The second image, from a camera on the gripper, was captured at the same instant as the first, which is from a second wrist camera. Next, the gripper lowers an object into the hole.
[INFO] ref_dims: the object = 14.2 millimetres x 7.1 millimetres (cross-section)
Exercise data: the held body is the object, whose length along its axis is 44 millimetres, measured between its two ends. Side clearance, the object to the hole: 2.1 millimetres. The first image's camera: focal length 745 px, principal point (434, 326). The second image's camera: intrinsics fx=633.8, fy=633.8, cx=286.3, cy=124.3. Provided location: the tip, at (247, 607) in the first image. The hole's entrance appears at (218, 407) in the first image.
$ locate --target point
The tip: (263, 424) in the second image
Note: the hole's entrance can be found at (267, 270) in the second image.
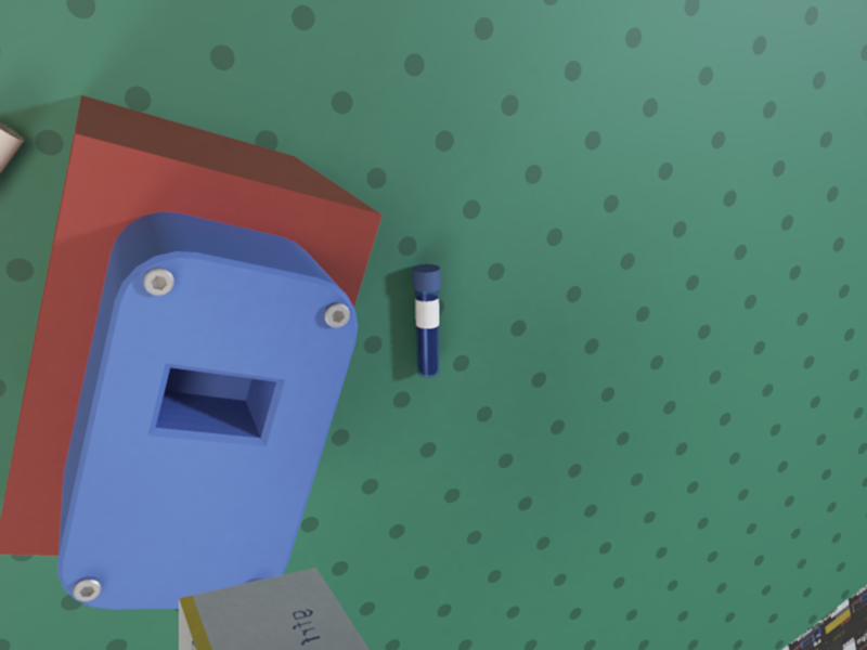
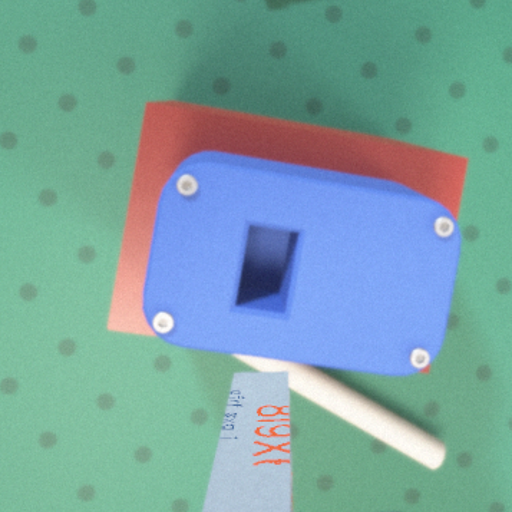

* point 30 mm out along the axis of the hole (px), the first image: (249, 502)
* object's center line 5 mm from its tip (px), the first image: (261, 636)
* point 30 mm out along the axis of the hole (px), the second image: (278, 318)
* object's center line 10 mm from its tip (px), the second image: (260, 461)
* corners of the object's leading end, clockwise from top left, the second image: (241, 376), (282, 375), (285, 471), (244, 473)
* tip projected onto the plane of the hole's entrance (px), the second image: (248, 293)
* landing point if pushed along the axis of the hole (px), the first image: (188, 386)
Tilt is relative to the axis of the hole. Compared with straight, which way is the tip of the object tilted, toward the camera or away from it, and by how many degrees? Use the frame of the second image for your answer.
Away from the camera, 6°
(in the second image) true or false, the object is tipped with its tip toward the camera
false
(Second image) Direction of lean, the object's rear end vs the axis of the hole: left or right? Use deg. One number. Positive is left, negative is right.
4
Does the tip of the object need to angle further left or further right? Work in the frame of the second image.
Further left
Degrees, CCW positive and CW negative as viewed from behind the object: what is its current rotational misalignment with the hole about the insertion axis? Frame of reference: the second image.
12°
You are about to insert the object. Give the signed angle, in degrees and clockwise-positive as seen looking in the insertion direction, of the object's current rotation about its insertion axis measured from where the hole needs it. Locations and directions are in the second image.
-12°
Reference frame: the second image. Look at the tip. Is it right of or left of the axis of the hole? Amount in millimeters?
4.9 mm left
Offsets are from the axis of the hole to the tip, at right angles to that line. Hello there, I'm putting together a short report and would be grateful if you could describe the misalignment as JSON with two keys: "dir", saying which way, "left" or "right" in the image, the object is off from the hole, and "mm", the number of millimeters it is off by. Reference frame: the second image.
{"dir": "left", "mm": 4.9}
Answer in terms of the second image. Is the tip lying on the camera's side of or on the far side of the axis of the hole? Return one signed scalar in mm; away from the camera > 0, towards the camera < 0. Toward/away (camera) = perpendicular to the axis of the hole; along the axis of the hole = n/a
4.3
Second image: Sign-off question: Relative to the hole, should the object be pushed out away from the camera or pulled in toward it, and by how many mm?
In toward the camera, 4.3 mm
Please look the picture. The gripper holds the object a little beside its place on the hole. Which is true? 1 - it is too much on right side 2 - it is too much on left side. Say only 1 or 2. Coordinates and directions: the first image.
2
